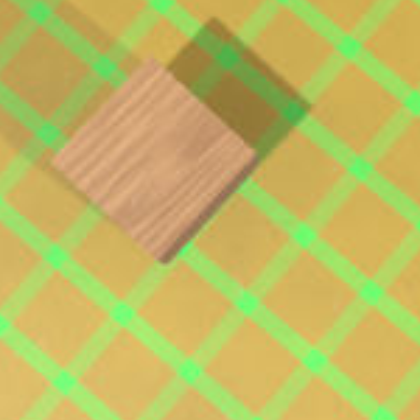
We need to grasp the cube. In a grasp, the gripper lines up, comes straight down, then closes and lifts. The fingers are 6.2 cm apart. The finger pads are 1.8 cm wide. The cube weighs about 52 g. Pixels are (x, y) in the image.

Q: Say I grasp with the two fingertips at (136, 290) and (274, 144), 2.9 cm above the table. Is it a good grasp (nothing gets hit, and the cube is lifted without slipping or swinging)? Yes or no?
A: Yes
